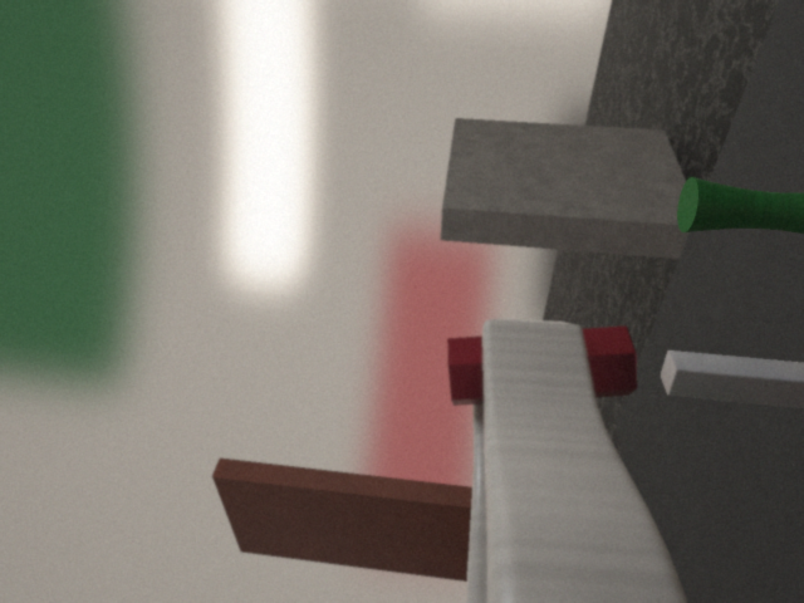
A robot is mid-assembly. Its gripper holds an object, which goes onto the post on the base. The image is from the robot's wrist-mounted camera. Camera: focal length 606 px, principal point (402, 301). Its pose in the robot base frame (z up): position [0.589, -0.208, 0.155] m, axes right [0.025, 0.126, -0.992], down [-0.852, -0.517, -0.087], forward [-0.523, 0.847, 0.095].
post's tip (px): (668, 372)
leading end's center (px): (628, 361)
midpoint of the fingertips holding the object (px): (523, 357)
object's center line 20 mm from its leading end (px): (521, 367)
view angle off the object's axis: 77 degrees
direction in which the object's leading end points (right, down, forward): [0.99, -0.08, -0.12]
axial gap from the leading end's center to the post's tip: 7.7 mm
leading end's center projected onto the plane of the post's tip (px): (670, 364)
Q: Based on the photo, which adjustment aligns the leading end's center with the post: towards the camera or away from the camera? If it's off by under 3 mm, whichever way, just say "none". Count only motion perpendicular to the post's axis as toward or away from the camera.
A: none
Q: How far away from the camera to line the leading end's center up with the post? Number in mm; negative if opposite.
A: 1.1
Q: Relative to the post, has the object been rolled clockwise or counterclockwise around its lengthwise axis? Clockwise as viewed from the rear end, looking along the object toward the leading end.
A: clockwise
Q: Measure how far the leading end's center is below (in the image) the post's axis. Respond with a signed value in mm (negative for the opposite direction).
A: -1.5
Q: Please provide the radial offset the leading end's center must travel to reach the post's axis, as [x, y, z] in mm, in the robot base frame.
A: [-1.8, 0.0, 0.0]
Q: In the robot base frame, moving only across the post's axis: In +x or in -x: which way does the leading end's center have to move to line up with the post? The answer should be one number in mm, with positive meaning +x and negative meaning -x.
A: -1.8
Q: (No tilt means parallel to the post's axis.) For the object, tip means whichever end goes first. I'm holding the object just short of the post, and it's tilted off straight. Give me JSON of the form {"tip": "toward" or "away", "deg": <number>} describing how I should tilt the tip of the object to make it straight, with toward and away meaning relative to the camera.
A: {"tip": "away", "deg": 2}
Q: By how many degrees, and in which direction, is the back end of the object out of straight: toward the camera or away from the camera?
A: 2°, away from the camera
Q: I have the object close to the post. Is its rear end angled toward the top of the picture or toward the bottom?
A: Bottom
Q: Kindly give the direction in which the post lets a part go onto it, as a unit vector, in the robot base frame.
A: [0.00, 0.00, -1.00]
